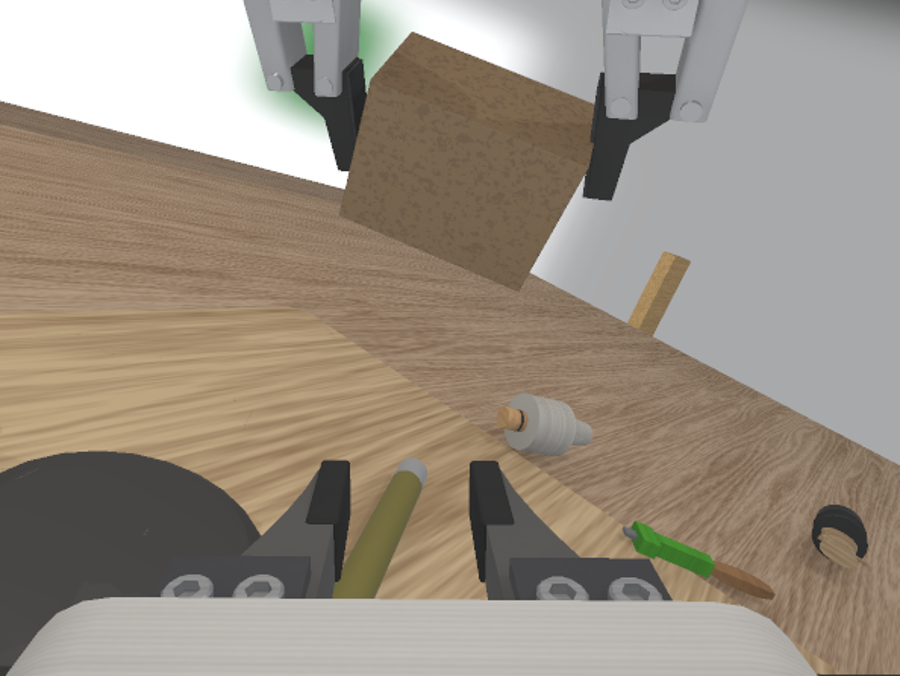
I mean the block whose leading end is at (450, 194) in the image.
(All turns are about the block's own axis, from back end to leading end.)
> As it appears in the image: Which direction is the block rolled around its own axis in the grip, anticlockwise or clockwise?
clockwise
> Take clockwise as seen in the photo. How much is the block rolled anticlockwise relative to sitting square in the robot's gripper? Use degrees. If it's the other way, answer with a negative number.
-19
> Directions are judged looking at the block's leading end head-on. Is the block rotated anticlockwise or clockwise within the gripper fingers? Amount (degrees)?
clockwise, 19 deg
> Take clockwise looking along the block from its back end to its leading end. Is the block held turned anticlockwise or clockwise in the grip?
anticlockwise
